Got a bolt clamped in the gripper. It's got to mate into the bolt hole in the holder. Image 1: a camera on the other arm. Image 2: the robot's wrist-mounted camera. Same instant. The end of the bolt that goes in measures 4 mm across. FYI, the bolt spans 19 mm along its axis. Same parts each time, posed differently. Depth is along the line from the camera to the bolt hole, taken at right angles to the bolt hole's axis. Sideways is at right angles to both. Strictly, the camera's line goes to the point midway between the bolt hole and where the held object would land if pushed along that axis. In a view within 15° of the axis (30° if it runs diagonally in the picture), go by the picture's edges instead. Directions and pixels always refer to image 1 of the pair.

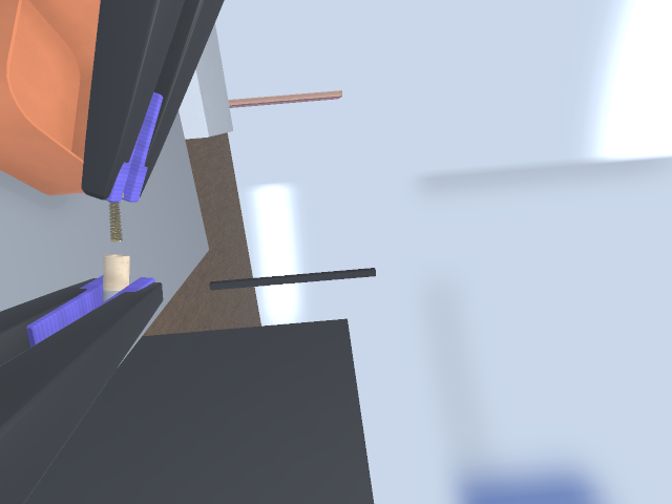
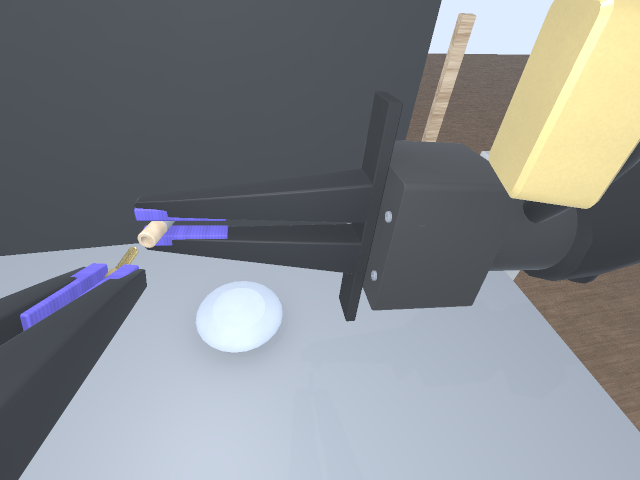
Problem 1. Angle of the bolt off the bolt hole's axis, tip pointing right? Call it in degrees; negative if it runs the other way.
5
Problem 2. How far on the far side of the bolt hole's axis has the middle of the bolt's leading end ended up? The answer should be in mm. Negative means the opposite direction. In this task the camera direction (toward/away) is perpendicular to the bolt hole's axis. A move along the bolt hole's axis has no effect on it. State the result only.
4
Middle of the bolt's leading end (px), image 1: [116, 241]
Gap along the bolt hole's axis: 5 mm

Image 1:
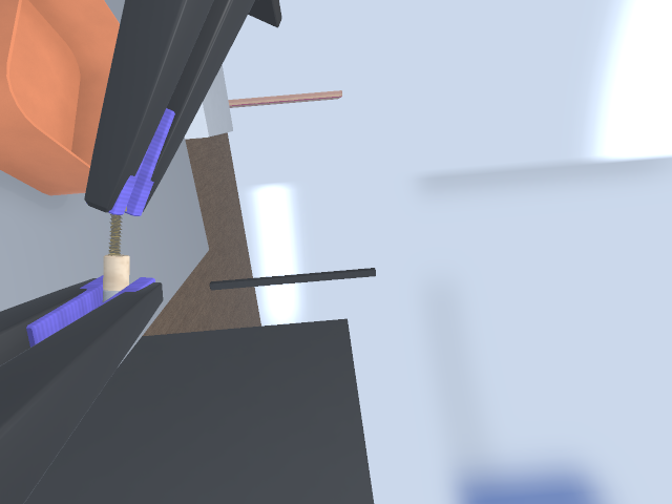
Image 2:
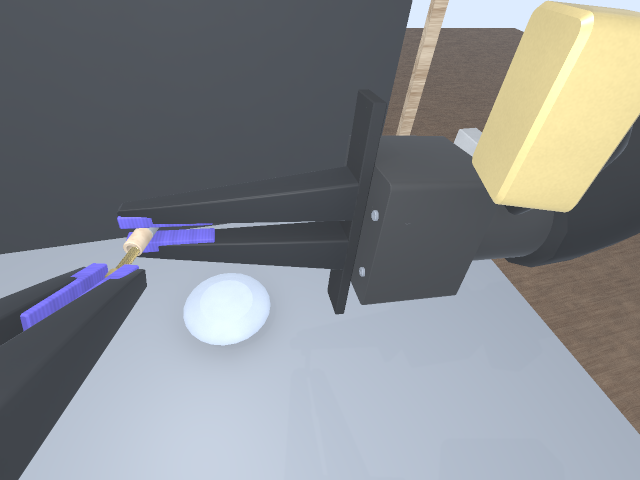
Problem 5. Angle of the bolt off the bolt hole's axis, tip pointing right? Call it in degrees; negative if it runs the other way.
-1
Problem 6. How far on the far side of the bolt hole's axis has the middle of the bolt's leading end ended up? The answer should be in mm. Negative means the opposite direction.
-1
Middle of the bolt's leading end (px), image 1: [114, 255]
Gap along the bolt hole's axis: 0 mm

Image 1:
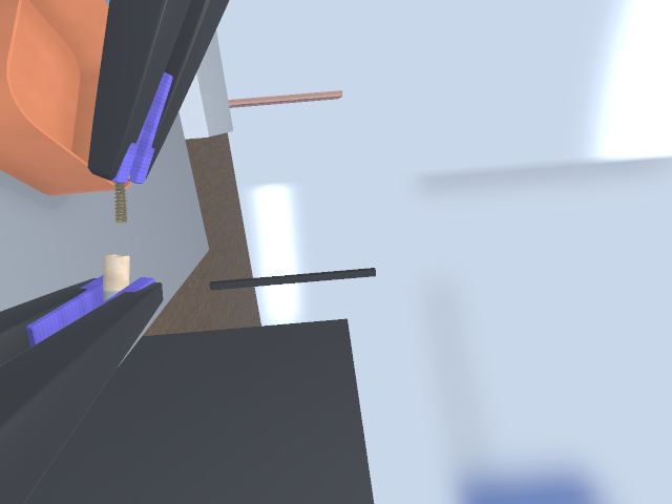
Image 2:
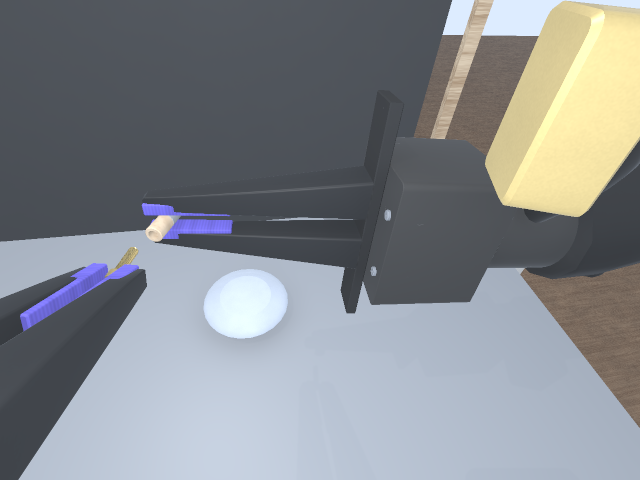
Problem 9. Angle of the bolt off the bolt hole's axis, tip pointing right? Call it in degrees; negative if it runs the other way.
3
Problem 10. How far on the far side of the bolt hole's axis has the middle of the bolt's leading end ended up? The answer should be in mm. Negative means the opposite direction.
3
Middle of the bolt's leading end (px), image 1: [121, 222]
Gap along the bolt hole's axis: 12 mm

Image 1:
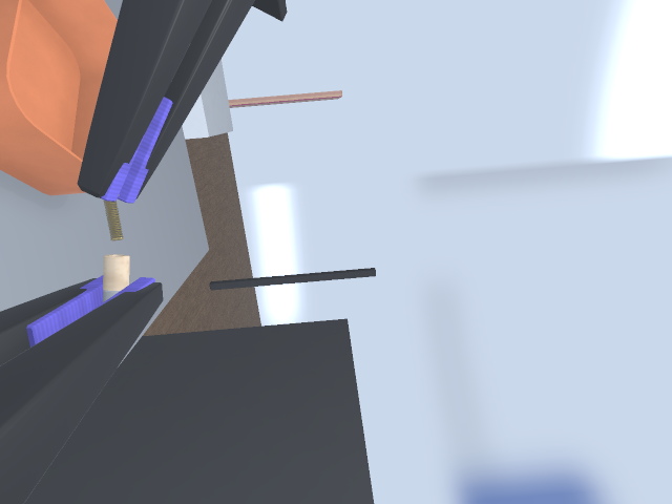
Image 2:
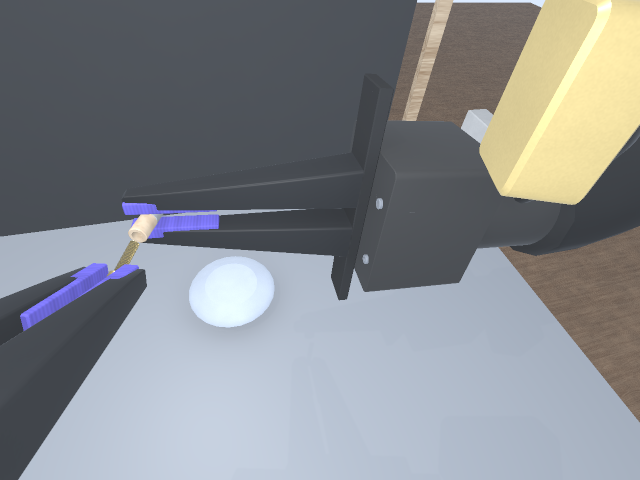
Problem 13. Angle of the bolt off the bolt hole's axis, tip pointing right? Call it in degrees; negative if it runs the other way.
10
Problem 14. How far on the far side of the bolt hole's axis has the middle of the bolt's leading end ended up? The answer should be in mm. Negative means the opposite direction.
-2
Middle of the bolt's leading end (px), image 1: [117, 239]
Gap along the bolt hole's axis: 6 mm

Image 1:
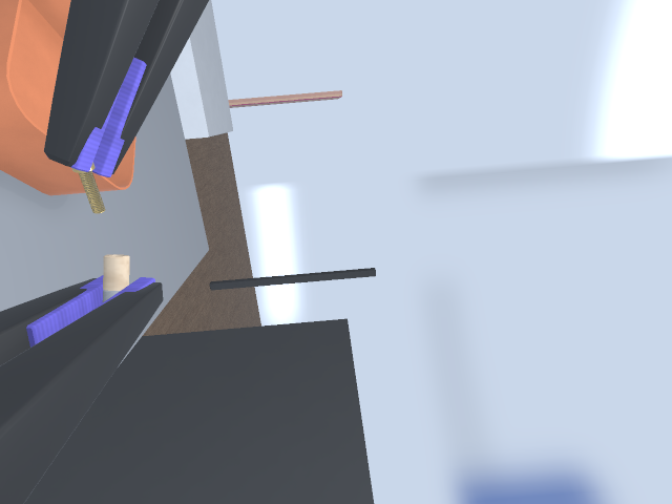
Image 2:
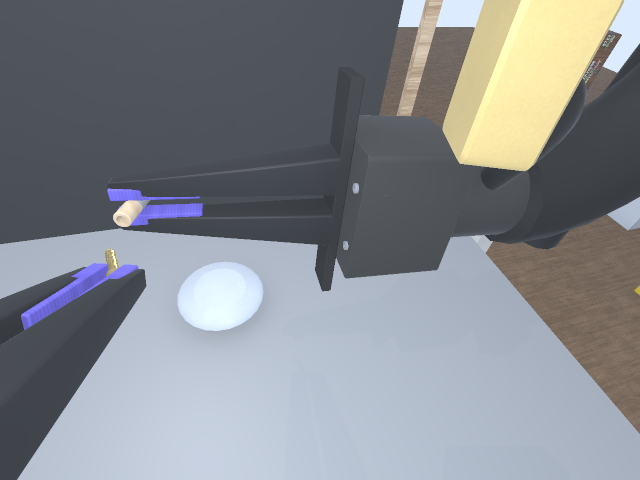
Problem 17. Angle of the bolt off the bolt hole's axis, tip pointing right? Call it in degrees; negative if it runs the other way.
16
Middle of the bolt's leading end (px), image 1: [99, 211]
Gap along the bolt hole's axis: 15 mm
